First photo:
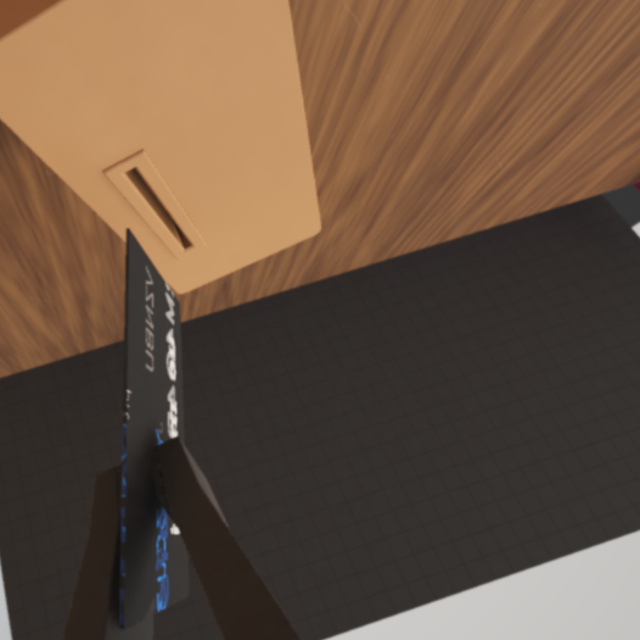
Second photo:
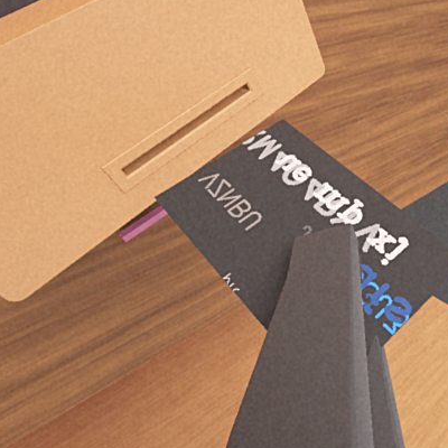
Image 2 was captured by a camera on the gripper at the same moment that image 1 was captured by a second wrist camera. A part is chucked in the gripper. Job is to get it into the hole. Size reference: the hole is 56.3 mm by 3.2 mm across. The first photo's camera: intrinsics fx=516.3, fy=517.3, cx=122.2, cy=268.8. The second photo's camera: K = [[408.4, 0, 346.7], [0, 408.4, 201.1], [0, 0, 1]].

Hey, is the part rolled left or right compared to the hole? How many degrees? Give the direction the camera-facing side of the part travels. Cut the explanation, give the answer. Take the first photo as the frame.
4 degrees right

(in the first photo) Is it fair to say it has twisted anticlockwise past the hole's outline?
No

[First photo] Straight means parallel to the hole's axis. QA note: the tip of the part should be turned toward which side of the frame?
Left

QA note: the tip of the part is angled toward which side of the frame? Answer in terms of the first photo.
Right

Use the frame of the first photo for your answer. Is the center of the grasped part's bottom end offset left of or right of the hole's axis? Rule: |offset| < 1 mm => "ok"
left

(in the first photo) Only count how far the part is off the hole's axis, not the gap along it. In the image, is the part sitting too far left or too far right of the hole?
Left
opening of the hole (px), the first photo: (163, 216)
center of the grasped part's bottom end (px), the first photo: (156, 270)
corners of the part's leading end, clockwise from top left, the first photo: (127, 230), (131, 230), (179, 301), (176, 301)
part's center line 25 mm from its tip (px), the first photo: (157, 351)
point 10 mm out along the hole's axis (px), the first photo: (174, 242)
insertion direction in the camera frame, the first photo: [-0.28, -0.85, 0.45]
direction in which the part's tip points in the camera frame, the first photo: [0.02, -0.90, 0.43]
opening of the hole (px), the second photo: (191, 127)
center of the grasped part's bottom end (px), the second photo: (223, 155)
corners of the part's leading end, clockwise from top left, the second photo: (157, 194), (279, 120), (280, 122), (158, 196)
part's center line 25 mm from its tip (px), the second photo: (265, 194)
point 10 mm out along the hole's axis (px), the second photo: (204, 133)
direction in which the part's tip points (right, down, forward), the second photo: [-0.69, -0.57, 0.45]
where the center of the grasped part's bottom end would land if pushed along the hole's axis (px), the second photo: (202, 144)
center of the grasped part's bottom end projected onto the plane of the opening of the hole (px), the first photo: (141, 226)

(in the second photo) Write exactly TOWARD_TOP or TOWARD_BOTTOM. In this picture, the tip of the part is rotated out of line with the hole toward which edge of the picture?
TOWARD_TOP

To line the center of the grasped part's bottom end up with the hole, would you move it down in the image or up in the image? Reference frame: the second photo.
up
